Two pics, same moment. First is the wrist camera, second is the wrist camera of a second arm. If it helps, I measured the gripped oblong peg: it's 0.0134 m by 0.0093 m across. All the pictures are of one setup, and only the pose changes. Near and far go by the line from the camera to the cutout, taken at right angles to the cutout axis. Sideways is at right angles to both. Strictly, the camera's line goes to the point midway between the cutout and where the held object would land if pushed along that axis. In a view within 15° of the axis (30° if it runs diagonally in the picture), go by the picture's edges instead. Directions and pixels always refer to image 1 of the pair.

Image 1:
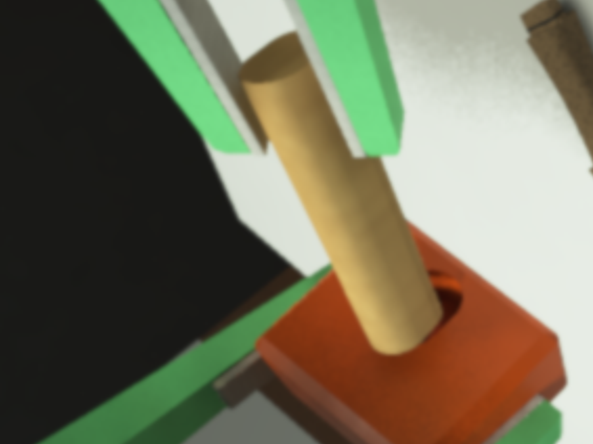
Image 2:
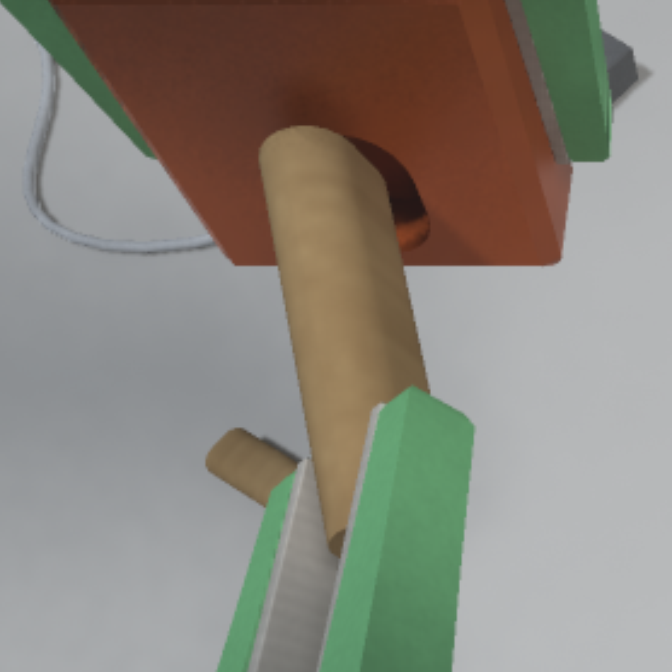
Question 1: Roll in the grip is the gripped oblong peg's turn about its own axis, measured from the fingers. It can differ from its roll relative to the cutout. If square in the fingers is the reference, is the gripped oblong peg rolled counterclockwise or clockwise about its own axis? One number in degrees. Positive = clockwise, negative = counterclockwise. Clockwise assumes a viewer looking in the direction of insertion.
26
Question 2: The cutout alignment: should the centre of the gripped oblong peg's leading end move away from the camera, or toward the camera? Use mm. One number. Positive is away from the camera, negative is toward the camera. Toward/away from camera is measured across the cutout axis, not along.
3.8

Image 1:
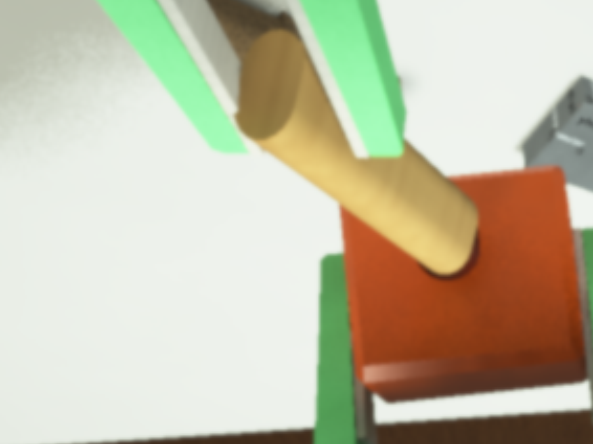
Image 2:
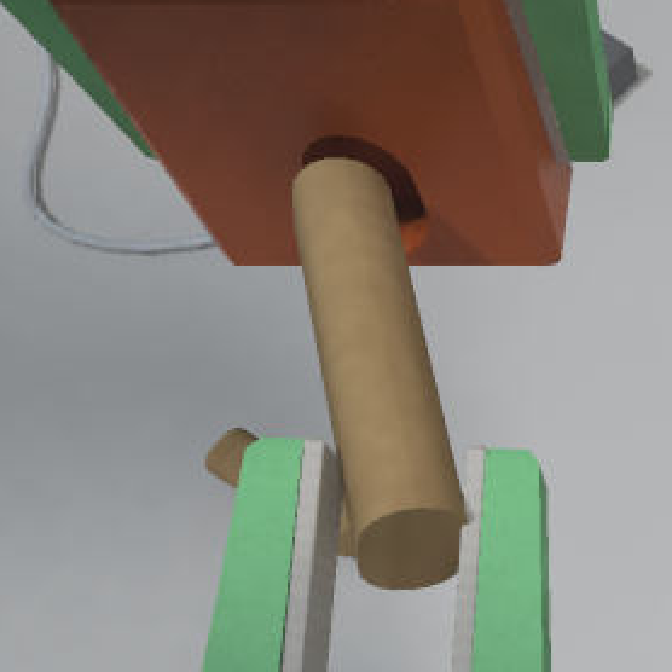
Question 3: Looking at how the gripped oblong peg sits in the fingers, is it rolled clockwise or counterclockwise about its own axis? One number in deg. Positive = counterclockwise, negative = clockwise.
-14
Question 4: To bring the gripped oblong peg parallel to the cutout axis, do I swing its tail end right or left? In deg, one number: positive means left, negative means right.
-17
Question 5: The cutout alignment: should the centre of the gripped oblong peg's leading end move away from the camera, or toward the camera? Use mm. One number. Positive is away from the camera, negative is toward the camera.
1.8
